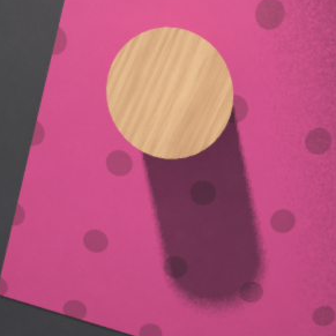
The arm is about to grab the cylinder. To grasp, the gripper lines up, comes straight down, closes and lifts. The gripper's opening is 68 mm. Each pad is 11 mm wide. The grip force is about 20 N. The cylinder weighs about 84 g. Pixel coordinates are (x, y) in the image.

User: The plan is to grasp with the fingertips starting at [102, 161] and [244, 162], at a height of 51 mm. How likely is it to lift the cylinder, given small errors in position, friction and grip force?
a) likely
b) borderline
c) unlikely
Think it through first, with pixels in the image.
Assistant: Way in: clear.
The fingers overlap it by 7 mm from their tips.
They only catch its edge, so the first finger pushes it aside.
Answer: c
